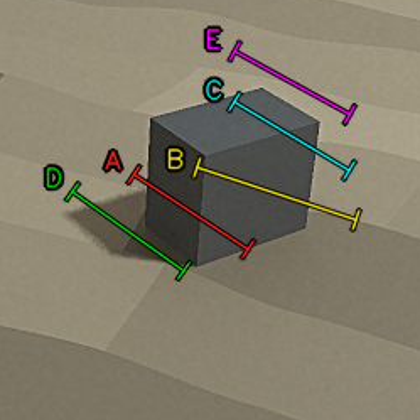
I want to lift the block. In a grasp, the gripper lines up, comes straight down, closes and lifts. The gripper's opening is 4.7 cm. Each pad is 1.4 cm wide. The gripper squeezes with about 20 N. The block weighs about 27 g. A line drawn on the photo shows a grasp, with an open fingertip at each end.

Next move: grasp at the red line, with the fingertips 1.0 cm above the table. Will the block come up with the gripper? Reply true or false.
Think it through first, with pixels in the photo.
Open fingertips: (133, 174) and (247, 249)
Way in: clear.
The fingers overlap it by 2.3 cm from their tips.
Width at the pads: 2.4 cm
Once gripped, the pads press on it head-on.
Weight: about 27 g
Center of mass: (230, 174), 1.5 cm horizontally from the middle of where it's gripped
The pads can hold that.
Answer: true
